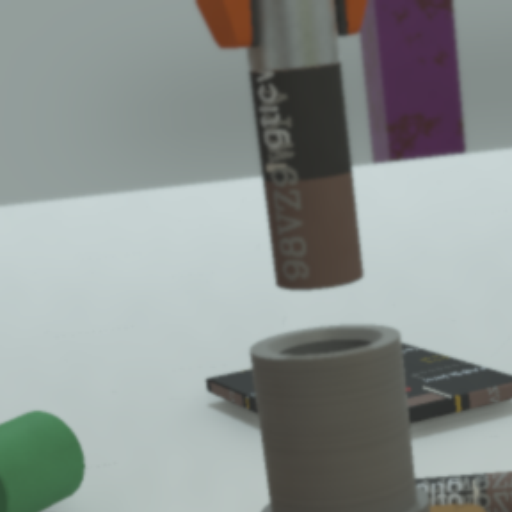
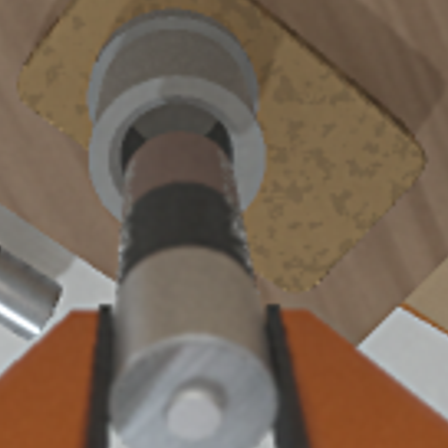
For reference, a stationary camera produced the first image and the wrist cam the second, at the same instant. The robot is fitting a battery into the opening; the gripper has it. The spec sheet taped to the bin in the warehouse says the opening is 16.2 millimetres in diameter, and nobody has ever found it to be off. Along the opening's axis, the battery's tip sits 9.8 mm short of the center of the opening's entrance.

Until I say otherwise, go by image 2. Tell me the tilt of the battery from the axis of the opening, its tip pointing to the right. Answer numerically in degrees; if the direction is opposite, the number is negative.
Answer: 0
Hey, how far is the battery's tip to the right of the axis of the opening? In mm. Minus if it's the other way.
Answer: 0.1
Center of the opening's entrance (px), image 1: (325, 341)
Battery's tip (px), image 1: (320, 282)
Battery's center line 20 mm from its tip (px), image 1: (305, 156)
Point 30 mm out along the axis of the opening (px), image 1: (303, 155)
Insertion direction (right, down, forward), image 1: [0.09, 0.94, 0.33]
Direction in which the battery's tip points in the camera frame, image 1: [0.09, 0.94, 0.33]
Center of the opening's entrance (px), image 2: (177, 160)
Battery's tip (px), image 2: (179, 181)
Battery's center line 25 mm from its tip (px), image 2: (185, 270)
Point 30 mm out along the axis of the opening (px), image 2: (183, 257)
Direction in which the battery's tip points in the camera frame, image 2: [0.00, -0.43, 0.90]
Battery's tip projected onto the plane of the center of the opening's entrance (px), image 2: (177, 155)
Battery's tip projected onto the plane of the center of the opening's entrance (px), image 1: (327, 341)
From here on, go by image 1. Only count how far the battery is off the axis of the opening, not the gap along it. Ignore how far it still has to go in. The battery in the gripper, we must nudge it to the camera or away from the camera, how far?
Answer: Away from the camera, 0.8 mm.
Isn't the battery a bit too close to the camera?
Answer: Yes
